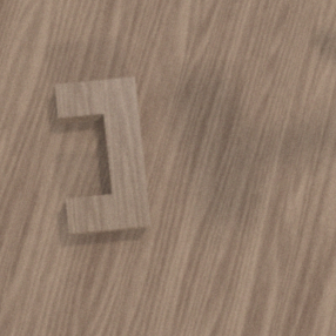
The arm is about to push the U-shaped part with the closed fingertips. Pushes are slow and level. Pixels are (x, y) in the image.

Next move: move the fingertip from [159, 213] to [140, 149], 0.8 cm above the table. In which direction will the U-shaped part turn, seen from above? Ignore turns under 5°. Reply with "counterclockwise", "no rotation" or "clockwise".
no rotation
